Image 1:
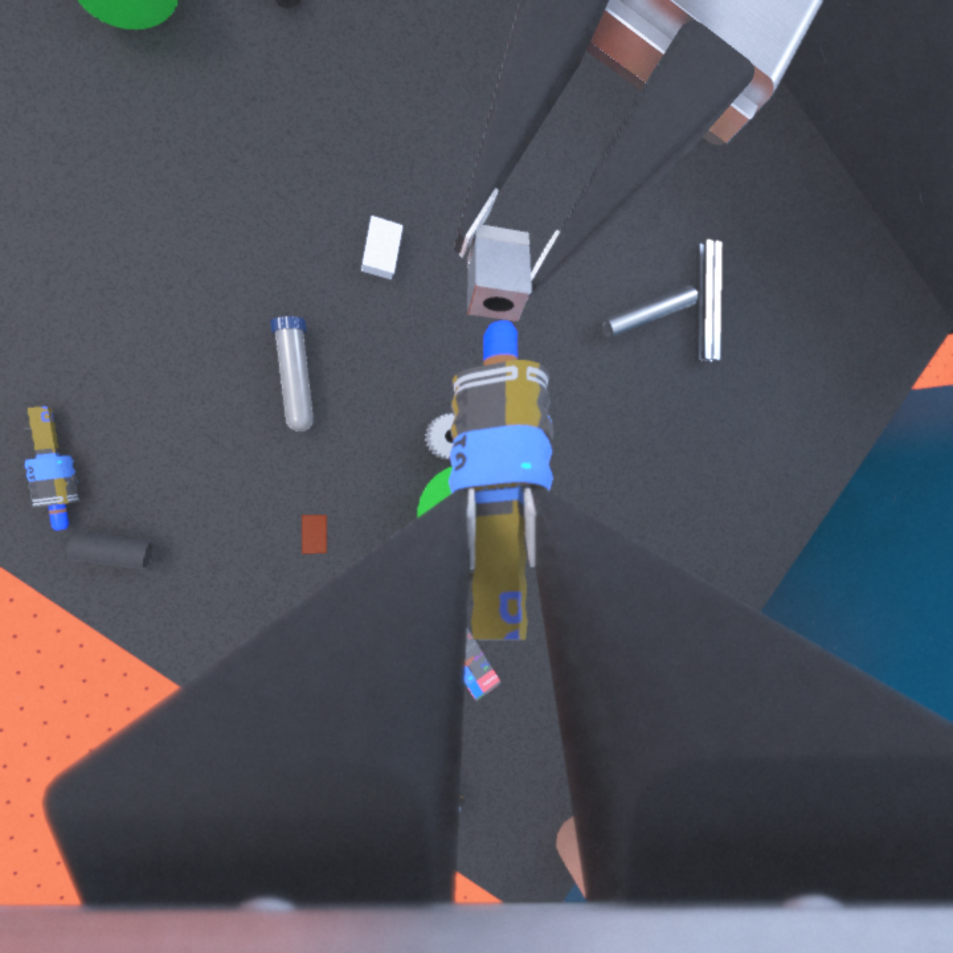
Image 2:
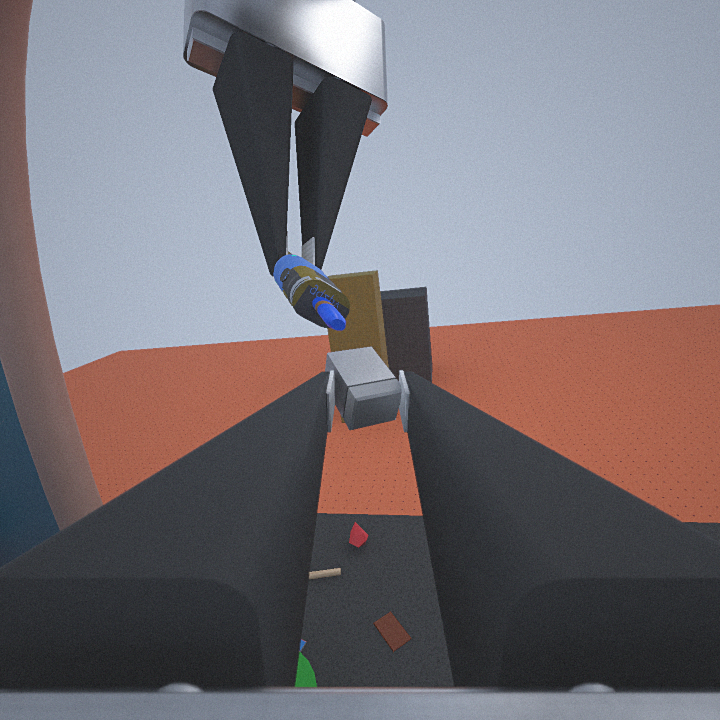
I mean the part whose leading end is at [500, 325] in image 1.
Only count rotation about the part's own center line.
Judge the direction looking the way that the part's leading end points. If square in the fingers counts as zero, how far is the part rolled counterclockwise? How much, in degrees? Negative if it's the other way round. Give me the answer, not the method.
20
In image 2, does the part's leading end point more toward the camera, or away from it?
toward
